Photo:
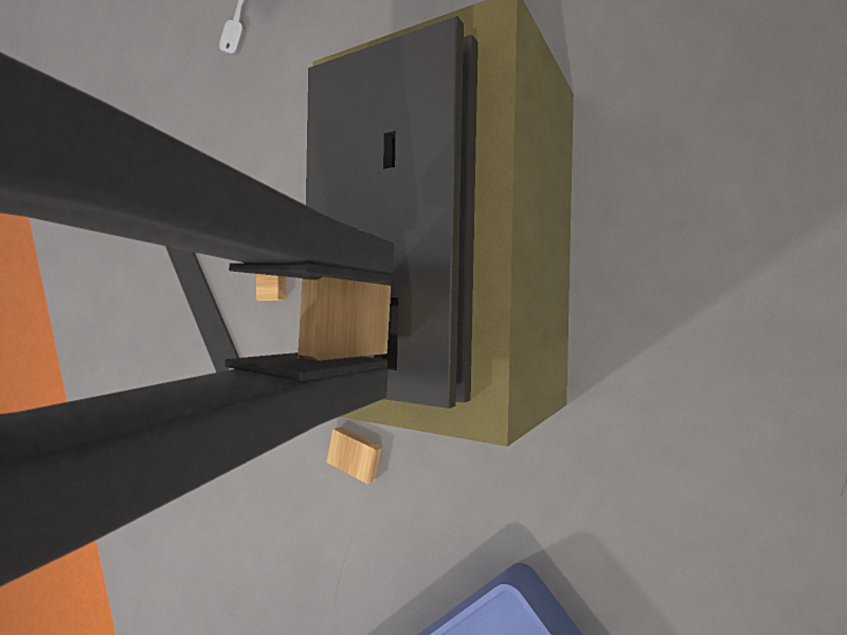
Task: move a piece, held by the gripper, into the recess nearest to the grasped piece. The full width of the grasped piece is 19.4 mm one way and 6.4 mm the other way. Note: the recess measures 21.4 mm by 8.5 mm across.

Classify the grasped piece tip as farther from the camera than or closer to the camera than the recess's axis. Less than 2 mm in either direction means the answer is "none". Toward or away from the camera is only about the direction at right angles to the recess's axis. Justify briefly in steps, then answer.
Tip at x=381, y=319, recess at x=385, y=333
Gap along the axis ≈ 2.6 mm
Pushed straight in, it lands at x=386, y=319
Its miss has a component of 0.9 px closer to the camera
Scale that way ≈ 2.77 px/mm
Offset = 0.9 / 2.77 = 0.3 mm
=> none

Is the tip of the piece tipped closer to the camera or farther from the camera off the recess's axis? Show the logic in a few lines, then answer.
If it were straight, the piece would be seen about 36° from end-on
It's seen about 34° from end-on
Its tail end leans 36 - 34 = 2° closer to the camera, so its tip points farther from the camera
=> Farther

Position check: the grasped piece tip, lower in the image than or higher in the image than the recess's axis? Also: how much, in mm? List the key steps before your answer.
Tip at x=381, y=319, recess at x=385, y=333
Gap along the axis ≈ 2.6 mm
Pushed straight in, it lands at x=386, y=319
Its miss has a component of 14.1 px up in the image
Scale that way ≈ 3.38 px/mm
Offset = 14.1 / 3.38 = 4.2 mm
=> Higher, 4.2 mm

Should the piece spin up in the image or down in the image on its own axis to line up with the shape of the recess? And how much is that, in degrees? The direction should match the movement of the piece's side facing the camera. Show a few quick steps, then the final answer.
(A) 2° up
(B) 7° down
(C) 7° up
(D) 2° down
Across its tip, its midline runs from x=379, y=349 to x=382, y=288
Matched to the recess, that would run from x=380, y=349 to x=382, y=288
So it's rolled about 2° down in the image
=> A

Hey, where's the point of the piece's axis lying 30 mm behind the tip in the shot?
x=308, y=317

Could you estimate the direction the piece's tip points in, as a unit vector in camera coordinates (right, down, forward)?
[0.48, 0.02, 0.88]
